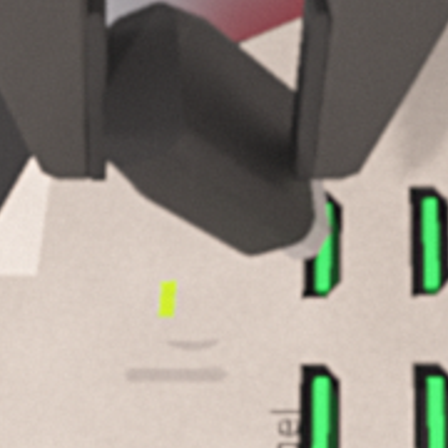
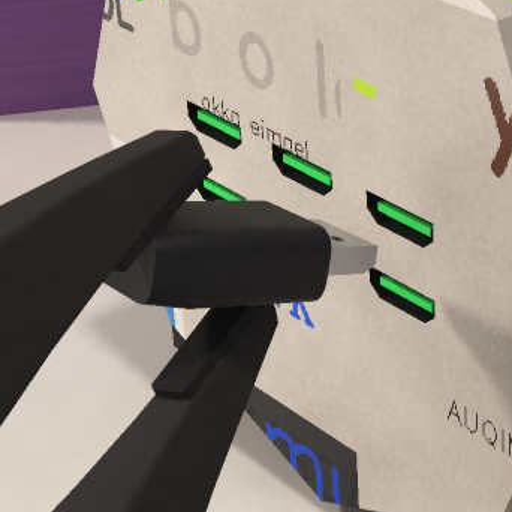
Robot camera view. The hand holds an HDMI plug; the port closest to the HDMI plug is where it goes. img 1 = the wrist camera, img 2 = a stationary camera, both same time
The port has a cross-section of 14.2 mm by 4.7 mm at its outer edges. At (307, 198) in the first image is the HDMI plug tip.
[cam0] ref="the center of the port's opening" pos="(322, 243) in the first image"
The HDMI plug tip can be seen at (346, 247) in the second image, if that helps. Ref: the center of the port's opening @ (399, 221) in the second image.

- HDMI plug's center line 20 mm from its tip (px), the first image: (216, 135)
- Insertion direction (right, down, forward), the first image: [0.28, 0.52, 0.81]
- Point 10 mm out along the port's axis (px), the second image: (345, 245)
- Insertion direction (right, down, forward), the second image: [0.67, -0.31, 0.68]
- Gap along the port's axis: 10.3 mm
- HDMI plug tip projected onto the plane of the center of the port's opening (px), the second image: (402, 222)
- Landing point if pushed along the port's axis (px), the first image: (322, 237)
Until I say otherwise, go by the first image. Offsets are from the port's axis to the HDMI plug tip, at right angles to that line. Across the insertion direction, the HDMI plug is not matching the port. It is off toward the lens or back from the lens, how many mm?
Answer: Back from the lens, 0.7 mm.
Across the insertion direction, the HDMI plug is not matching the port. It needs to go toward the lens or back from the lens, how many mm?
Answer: Toward the lens, 0.7 mm.
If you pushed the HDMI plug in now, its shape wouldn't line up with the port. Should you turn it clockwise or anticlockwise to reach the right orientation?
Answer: Turn it clockwise.
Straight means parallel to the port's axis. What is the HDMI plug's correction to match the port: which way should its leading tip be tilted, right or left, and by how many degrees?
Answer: Left, 19 degrees
